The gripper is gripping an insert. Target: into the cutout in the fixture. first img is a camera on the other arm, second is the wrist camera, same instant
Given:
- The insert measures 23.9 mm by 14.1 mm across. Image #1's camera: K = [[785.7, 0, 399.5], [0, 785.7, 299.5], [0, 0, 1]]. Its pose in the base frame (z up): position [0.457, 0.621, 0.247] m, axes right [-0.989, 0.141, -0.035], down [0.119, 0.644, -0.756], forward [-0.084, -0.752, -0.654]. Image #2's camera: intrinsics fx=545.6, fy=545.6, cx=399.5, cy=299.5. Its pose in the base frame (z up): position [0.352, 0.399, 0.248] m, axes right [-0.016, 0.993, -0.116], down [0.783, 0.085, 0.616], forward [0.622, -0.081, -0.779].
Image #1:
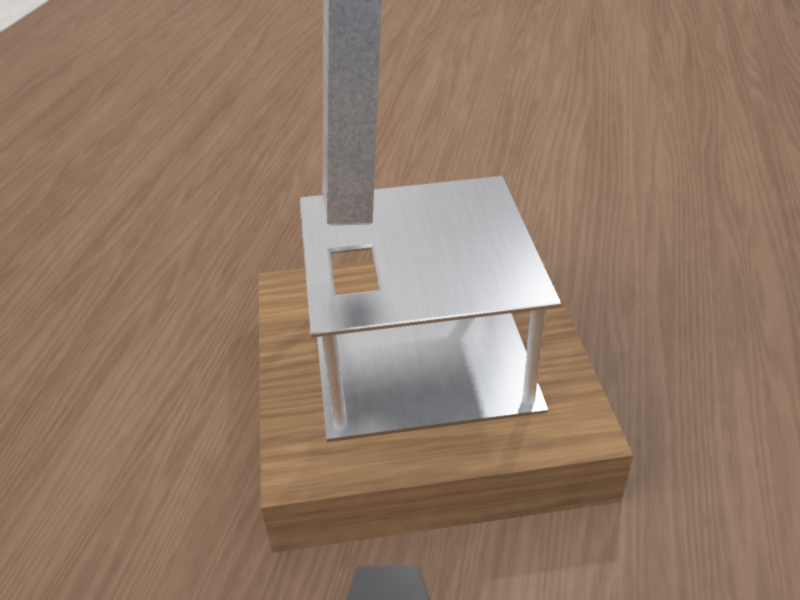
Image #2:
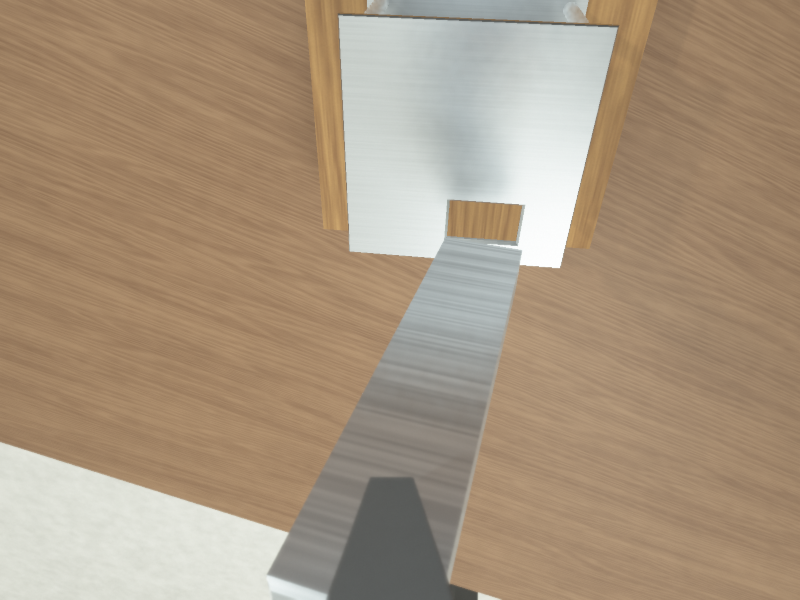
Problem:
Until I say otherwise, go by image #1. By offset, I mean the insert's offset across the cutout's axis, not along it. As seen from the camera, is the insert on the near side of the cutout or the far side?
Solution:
far

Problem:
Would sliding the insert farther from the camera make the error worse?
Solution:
Yes

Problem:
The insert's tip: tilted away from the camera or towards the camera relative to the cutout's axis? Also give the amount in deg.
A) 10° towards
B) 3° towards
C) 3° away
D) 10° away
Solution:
A

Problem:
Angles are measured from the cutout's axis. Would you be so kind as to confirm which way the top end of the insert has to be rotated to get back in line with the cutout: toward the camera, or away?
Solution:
Toward

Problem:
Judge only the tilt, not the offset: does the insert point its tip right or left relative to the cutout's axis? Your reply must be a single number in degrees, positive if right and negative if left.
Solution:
-6

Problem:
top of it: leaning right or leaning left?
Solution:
right
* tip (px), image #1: (346, 211)
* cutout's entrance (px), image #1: (354, 268)
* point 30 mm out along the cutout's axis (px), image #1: (347, 194)
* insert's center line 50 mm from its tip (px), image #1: (350, 52)
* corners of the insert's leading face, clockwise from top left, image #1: (326, 198), (361, 197), (368, 224), (330, 225)
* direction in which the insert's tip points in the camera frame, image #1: [-0.05, 0.86, 0.50]
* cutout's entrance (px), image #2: (483, 223)
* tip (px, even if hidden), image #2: (481, 262)
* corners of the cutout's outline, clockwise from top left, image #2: (449, 201), (522, 206), (515, 244), (446, 238)
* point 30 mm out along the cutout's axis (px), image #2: (483, 273)
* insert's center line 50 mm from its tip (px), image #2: (447, 354)
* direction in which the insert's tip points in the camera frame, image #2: [0.28, -0.50, 0.82]
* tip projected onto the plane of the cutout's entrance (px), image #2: (481, 224)
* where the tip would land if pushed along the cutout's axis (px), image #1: (352, 267)

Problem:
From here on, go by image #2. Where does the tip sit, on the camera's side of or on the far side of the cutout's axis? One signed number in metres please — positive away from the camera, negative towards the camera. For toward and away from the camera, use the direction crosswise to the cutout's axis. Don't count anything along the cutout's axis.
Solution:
0.0005
